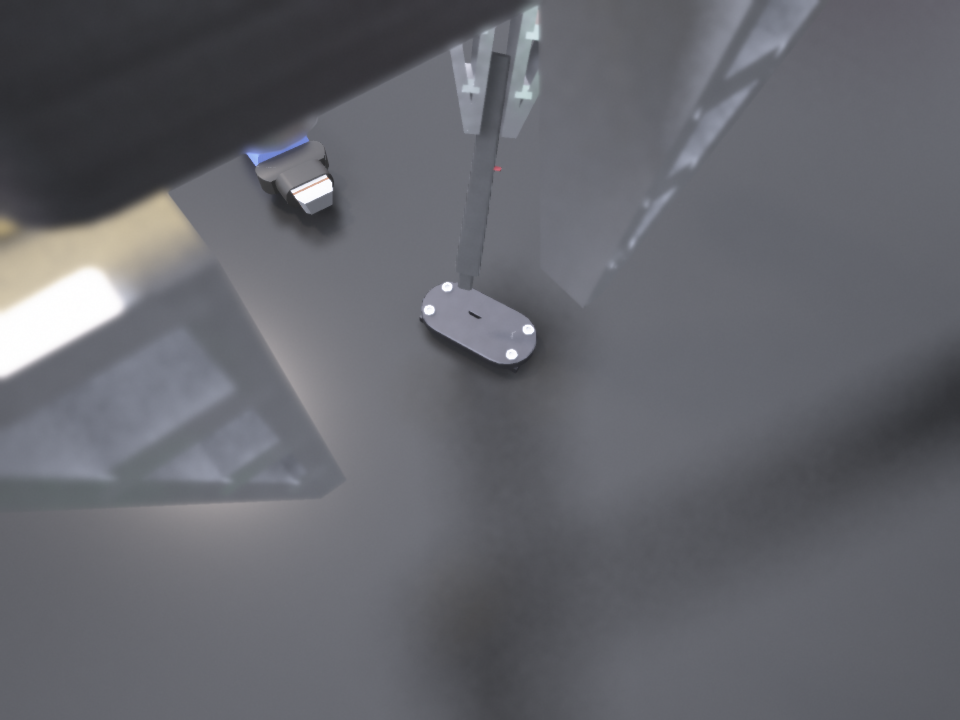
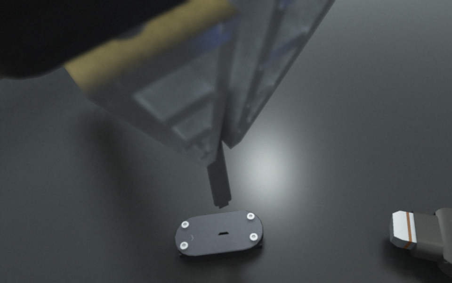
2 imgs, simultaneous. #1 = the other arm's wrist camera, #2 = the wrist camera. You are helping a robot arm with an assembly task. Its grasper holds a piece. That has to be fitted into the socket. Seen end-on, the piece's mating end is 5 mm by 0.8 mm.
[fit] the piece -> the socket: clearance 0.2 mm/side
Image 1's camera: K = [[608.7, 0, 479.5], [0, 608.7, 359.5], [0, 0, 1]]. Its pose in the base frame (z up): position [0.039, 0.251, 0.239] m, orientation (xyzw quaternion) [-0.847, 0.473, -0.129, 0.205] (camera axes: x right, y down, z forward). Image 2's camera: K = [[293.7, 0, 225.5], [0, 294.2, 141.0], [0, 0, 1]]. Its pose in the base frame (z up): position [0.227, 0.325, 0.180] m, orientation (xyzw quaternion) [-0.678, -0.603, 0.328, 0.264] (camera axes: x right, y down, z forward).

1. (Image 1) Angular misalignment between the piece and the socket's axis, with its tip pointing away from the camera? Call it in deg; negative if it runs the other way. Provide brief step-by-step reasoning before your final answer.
If it were straight, the piece would be seen about 35° from end-on
It's seen about 51° from end-on
Its rear end leans 51 - 35 = 16° away from the camera, so its tip points towards the camera
=> -16
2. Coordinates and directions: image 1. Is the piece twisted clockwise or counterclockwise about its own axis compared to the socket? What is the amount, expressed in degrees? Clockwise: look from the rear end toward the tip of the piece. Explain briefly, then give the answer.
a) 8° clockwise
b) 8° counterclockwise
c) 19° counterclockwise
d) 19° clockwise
Across its tip, its midline runs from [457, 287] to [471, 290]
Matched to the socket, that would run from [458, 285] to [470, 291]
So it's rolled about 19° counterclockwise
=> c
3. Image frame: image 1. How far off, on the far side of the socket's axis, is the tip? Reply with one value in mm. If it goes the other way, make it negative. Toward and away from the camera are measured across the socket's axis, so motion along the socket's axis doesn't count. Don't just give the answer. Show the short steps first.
Image 1: tip at [464, 288], socket at [474, 315]
Image 2: tip at [223, 206], socket at [223, 233]
Let g be the gap along the axis, d the offset away from image 1's camera, and s the offset to the right in image 1
s ≈ -3.8 mm
In image 1 it looks 8.8 mm out along the axis: 0.53 g + 0.85 d + 0.01 s = 8.8
In image 2 it looks 11.8 mm out along the axis: 0.54 g - 0.78 d - 0.31 s = 11.8
Solving: g = 18.3 mm, d = -1.0 mm
=> -1.0
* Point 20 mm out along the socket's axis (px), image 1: [475, 283]
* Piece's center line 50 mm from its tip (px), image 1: [485, 152]
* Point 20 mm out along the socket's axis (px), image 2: [217, 209]
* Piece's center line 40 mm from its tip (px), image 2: [216, 167]
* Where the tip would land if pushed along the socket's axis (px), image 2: [228, 227]
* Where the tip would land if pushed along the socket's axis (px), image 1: [464, 317]
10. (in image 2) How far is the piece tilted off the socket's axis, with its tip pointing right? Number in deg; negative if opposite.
0
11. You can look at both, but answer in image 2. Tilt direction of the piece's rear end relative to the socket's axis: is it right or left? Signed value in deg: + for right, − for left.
0
